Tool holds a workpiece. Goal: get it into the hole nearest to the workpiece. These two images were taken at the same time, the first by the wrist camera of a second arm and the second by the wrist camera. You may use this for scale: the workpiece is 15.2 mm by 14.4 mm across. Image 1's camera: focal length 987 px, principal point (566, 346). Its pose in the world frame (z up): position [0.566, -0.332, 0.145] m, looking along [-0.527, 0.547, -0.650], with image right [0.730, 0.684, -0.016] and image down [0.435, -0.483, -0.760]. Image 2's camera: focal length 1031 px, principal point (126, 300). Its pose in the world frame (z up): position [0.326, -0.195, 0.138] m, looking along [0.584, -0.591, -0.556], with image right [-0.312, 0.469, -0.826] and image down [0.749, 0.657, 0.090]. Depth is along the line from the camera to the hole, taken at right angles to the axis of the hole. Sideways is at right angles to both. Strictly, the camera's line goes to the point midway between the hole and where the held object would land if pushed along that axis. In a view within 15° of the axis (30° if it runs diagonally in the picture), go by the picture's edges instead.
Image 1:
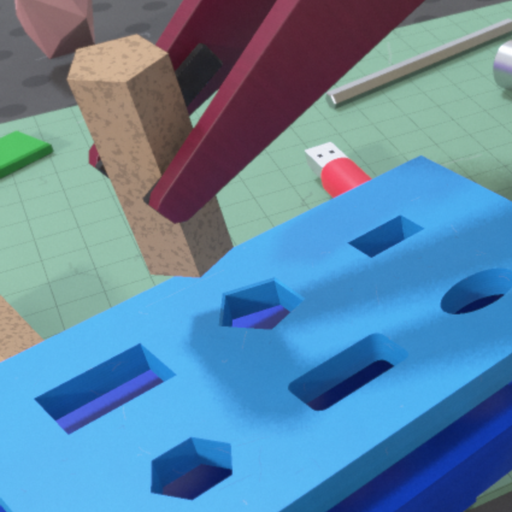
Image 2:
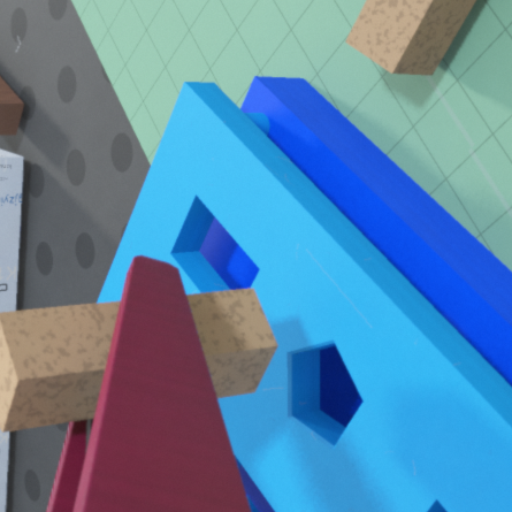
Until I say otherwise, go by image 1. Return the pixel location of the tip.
(189, 253)
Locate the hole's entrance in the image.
(258, 304)
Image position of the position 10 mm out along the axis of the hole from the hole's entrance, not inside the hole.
(247, 262)
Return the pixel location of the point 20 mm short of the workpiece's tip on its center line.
(154, 162)
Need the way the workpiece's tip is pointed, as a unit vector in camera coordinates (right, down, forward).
[0.02, 0.70, 0.71]
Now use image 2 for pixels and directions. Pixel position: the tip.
(244, 338)
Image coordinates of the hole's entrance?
(320, 392)
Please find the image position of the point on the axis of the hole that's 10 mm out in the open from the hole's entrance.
(270, 402)
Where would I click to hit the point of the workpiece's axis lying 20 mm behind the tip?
(124, 353)
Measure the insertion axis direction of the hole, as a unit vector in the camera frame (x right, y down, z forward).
[0.83, -0.09, 0.56]
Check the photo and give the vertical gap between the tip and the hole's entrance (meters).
0.0130
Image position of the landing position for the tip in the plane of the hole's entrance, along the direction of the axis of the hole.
(309, 328)
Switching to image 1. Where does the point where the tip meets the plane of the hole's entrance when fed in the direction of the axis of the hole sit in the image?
(207, 308)
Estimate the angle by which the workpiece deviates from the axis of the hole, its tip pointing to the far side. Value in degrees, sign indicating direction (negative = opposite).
4
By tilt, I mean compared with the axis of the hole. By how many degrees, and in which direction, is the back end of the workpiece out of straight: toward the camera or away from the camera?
4°, toward the camera
